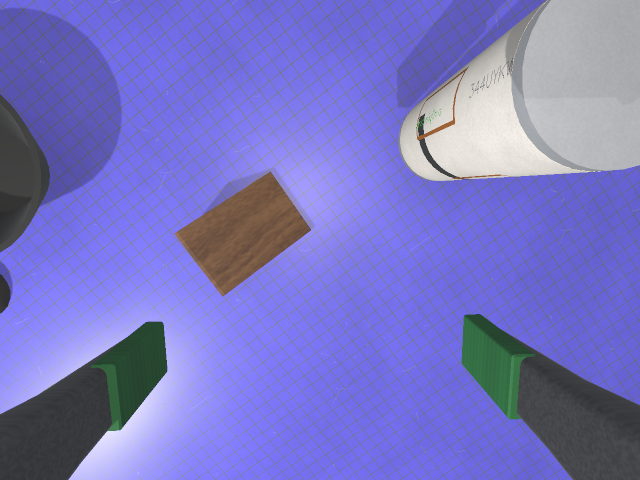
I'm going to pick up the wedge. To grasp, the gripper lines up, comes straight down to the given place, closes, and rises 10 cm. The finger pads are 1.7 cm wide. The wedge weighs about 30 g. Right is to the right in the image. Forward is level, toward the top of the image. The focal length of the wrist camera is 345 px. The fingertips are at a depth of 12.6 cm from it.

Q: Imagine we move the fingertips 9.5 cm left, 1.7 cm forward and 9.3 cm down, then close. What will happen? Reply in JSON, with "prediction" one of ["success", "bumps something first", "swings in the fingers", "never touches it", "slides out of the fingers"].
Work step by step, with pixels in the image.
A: Open fingertips: (72, 253) and (248, 250)
Their height above the table: 1.8 cm
Way in: a finger hits the wedge at (249, 265).
Answer: {"prediction": "bumps something first"}

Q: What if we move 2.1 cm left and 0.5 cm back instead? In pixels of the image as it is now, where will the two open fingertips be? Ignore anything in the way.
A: (109, 360) and (405, 353)

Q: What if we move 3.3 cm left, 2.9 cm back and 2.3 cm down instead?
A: (116, 387) and (361, 380)

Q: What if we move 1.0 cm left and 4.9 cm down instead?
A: (186, 302) and (400, 298)

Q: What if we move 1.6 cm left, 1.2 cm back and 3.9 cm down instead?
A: (169, 332) and (393, 327)
